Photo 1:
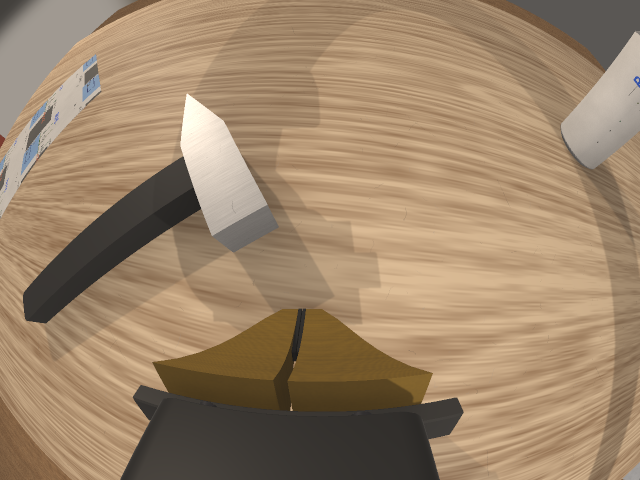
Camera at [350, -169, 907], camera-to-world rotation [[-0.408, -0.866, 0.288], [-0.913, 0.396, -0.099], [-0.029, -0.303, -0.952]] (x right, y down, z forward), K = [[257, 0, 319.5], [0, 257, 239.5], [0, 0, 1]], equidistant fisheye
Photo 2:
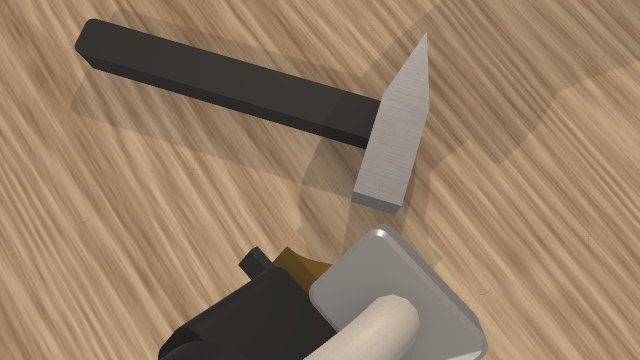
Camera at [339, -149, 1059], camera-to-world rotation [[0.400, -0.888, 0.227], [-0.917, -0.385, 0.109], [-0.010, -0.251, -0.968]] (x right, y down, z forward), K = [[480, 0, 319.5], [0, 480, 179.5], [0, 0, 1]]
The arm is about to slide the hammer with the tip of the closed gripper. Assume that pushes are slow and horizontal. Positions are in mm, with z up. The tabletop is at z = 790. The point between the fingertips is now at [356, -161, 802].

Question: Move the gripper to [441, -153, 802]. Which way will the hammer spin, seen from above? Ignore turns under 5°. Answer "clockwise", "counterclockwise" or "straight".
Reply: counterclockwise
